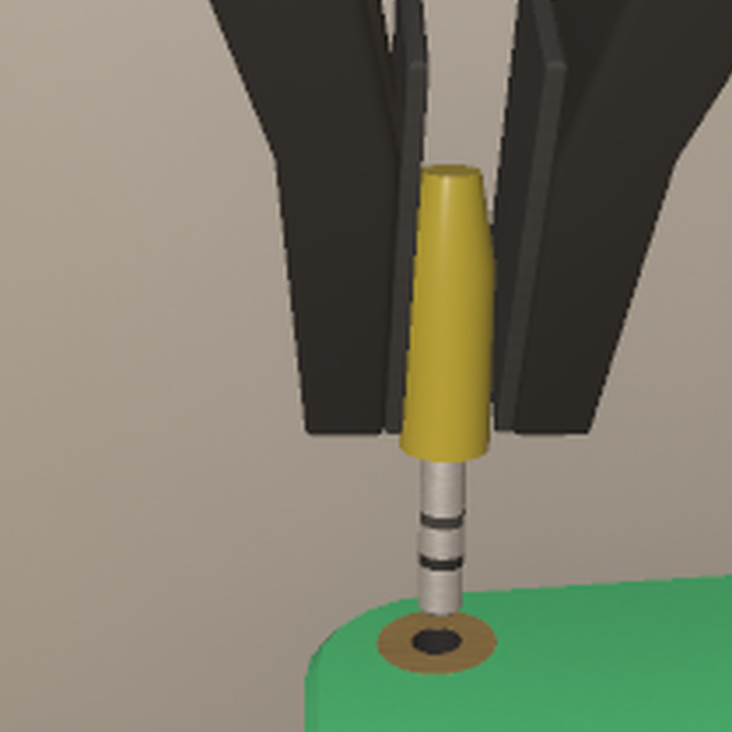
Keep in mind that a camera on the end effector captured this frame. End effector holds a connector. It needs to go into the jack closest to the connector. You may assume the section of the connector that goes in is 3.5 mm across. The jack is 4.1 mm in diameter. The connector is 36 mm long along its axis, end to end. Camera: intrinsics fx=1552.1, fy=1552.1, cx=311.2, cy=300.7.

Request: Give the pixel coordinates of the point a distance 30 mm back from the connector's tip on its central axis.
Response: [449, 243]

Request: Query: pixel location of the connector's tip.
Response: [439, 609]

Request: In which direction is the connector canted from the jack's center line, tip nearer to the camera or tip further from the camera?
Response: nearer

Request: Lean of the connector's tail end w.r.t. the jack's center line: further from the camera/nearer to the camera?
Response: further

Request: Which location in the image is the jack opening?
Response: [436, 641]

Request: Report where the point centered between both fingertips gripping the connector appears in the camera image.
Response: [442, 373]

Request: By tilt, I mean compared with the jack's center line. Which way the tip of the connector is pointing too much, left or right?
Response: It points too much to the left.

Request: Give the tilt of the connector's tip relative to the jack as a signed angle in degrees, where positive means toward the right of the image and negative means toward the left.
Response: -4°

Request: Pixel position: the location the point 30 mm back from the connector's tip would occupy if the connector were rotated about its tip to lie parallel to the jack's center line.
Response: [423, 249]

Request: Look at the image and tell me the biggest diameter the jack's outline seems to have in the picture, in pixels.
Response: 51 px

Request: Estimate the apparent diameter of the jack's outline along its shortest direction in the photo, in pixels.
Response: 27 px

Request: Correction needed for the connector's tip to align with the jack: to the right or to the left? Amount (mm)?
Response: left, 0.4 mm

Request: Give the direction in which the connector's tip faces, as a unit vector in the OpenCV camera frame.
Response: [0.00, 0.96, 0.28]

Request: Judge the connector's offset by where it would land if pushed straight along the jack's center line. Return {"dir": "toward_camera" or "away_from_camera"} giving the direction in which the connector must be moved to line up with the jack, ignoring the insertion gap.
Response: {"dir": "away_from_camera"}

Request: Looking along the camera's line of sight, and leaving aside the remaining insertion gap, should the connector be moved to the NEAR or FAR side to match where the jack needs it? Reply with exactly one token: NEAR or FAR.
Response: FAR

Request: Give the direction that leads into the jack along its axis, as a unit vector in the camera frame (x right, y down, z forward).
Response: [0.07, 0.94, 0.32]

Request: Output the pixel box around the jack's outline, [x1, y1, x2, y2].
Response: [411, 628, 461, 655]

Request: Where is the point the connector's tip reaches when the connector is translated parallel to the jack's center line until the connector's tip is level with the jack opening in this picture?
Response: [441, 648]

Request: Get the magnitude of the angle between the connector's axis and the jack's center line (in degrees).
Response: 5 degrees
